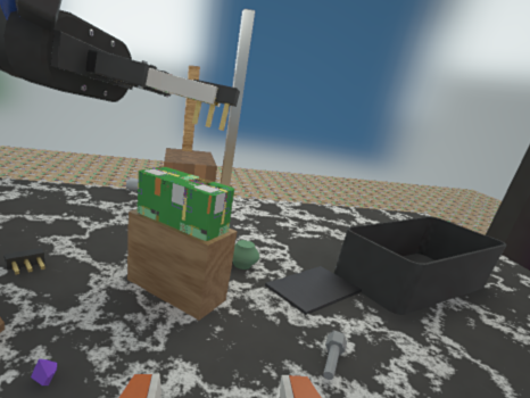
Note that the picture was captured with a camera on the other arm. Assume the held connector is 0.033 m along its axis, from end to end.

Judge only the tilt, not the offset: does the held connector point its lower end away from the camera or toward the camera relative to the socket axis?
Toward

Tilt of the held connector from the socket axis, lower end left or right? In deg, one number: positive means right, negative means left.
-7

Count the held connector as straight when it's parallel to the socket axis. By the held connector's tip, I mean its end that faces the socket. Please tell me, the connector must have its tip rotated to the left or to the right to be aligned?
To the right.

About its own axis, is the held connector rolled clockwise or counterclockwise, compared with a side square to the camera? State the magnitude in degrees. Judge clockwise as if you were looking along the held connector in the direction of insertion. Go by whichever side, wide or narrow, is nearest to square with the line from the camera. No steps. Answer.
16° clockwise

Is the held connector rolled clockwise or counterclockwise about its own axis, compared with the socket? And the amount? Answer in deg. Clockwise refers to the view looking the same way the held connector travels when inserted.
20° counterclockwise

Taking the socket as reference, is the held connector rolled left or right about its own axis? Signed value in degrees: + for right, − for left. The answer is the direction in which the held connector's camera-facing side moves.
+20

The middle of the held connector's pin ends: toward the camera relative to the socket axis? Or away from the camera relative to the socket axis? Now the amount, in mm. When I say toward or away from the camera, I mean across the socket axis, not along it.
Hard to tell from this view: probably between 2.0 mm toward and 14.0 mm away. A closer look or another angle would help.

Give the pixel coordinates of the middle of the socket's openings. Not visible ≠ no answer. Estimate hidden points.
(207, 183)

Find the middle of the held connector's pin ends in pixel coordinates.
(207, 126)

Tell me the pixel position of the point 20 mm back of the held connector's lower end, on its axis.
(213, 102)

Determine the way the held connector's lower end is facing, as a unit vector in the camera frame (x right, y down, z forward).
[-0.23, 0.94, 0.26]

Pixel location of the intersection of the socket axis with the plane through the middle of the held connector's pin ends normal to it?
(214, 128)

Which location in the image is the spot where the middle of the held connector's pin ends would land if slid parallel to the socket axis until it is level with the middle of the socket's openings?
(201, 181)
